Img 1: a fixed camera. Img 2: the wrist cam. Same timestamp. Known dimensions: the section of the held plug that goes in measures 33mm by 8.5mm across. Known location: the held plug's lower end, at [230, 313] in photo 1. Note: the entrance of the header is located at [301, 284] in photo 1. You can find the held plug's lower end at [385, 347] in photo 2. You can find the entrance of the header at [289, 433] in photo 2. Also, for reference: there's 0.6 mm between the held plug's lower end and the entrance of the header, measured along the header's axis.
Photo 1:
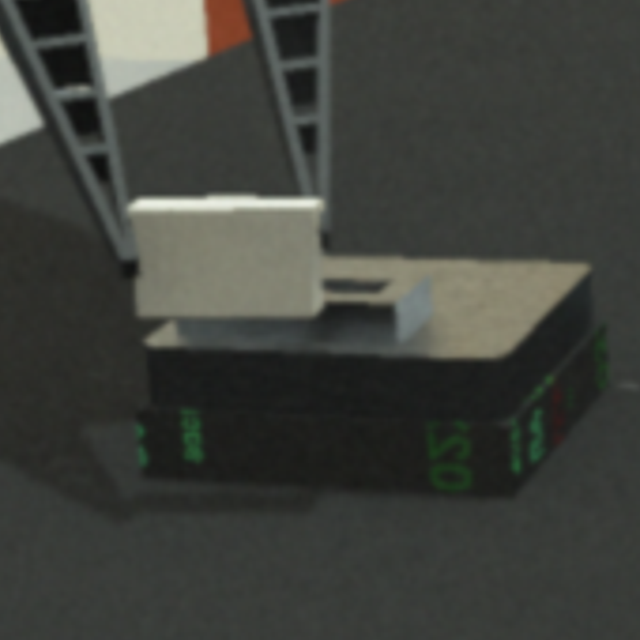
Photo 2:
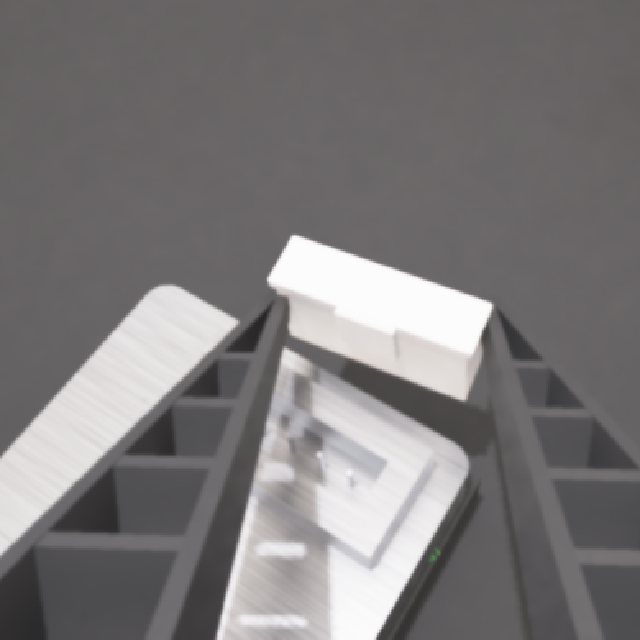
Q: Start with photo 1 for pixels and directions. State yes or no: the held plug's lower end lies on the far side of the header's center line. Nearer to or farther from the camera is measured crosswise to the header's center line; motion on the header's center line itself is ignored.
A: No

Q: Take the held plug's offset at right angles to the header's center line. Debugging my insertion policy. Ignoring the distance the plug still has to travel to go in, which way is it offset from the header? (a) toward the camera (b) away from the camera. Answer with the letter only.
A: a

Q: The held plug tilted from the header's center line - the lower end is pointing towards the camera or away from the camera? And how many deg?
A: 3° towards

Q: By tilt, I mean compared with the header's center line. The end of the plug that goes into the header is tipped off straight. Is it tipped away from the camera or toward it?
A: toward

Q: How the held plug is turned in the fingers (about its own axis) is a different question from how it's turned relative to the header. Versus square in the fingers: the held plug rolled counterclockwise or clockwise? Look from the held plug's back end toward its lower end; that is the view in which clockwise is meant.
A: Clockwise

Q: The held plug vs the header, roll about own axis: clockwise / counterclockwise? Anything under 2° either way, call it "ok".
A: Counterclockwise

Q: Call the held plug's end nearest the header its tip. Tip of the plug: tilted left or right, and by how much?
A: Left by 2°

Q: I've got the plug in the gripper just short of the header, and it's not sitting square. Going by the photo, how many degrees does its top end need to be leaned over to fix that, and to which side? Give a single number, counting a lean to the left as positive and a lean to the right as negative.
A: 2°
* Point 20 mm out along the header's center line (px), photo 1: [294, 182]
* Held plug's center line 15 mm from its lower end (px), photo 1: [226, 232]
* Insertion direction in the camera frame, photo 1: [0.07, 0.98, 0.20]
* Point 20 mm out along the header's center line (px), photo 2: [274, 380]
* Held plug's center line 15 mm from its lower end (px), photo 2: [380, 307]
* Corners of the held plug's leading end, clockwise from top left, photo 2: [312, 297], [481, 358], [464, 401], [292, 335]
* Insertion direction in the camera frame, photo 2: [0.03, 0.59, 0.81]
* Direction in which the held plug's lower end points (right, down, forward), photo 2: [0.07, 0.54, 0.84]
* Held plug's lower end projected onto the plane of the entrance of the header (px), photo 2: [385, 348]
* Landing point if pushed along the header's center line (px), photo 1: [230, 316]

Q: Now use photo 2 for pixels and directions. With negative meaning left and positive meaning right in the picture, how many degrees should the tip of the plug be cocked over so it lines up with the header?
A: -3°

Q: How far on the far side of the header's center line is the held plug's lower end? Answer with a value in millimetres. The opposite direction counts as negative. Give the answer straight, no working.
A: 13

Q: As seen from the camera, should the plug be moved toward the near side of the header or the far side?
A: near
